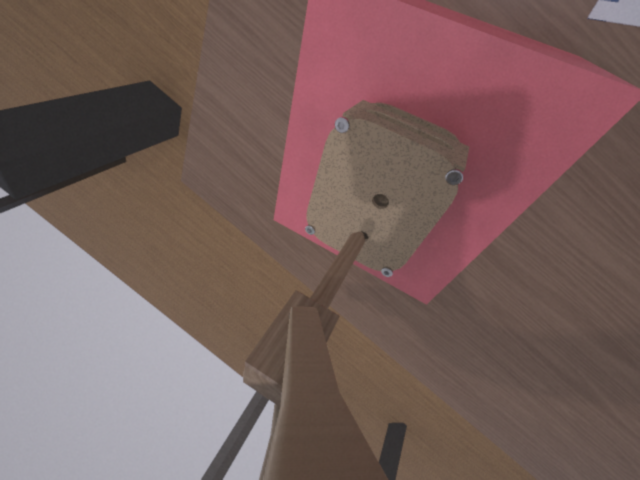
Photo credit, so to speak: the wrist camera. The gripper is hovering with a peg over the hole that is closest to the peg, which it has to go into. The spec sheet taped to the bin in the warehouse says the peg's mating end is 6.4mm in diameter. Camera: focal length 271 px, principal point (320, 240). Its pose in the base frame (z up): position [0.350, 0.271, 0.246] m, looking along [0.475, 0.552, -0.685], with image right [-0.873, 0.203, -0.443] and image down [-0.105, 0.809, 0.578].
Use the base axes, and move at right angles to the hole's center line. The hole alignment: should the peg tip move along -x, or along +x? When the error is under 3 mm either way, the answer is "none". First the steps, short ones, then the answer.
Move right ≈ 0.2 mm, along [-0.85, 0.52, 0.00]
Move to the far side ≈ -0.6 mm, along [0.52, 0.85, 0.00]
x: 0.2 × -0.85 + -0.6 × 0.52 = -0.5 mm
=> none

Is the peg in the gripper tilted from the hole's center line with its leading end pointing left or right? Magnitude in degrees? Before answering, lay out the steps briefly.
Leading end at (360, 233)
50 mm back along its center line: (299, 335)
If it were straight, that would be at (298, 335)
The difference has a component of 0.4 px right
At about 3.65 px/mm, that's 0.4 / 3.65 = 0.1 mm
Its rear end leans asin(0.1 / 50) = 0° that way
=> 0 degrees

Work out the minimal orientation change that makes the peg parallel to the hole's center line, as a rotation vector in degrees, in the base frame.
[0, 0, 0]

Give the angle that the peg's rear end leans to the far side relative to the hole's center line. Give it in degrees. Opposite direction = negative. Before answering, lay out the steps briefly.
If it were straight, the peg would be seen about 41° from end-on
It's seen about 41° from end-on
Its rear end leans 41 - 41 = 0°
=> 0

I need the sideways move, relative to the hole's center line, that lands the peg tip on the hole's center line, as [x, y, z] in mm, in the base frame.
[-0.5, -0.4, 0.0]

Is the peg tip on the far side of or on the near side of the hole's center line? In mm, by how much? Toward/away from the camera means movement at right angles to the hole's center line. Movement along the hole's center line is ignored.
far side, 0.6 mm

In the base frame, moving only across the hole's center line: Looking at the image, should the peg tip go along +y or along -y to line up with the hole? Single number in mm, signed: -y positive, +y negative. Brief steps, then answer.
Move right ≈ 0.2 mm, along [-0.85, 0.52, 0.00]
Move to the far side ≈ -0.6 mm, along [0.52, 0.85, 0.00]
y: 0.2 × 0.52 + -0.6 × 0.85 = -0.4 mm
=> 0.4
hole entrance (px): (380, 201)
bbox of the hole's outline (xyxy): [372, 193, 389, 209]
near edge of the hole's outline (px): (384, 195)
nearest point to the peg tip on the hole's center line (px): (361, 233)
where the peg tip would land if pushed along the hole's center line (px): (379, 202)
